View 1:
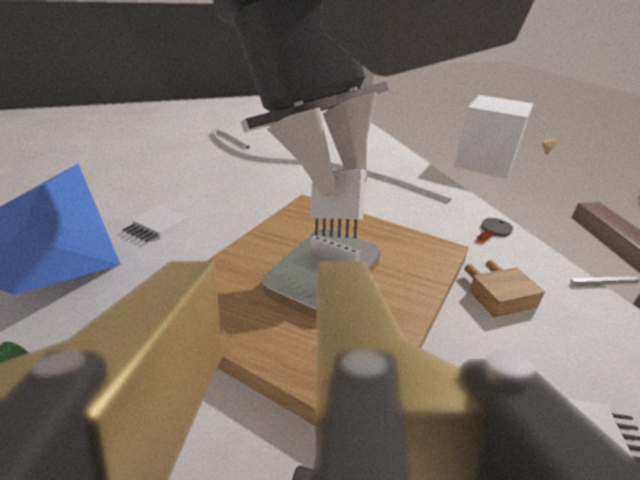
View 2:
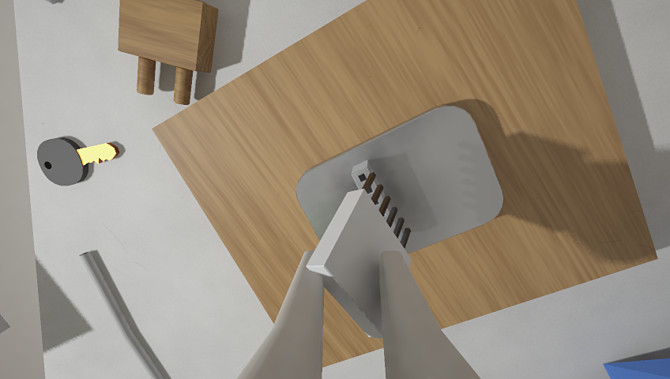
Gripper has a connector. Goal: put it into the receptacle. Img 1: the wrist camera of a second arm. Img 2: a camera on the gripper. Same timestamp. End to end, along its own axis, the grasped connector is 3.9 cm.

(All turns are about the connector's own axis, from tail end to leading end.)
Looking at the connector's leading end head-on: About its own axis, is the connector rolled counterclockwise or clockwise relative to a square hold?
clockwise

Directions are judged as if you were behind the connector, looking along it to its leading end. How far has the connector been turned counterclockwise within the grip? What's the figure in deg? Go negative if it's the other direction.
35.0
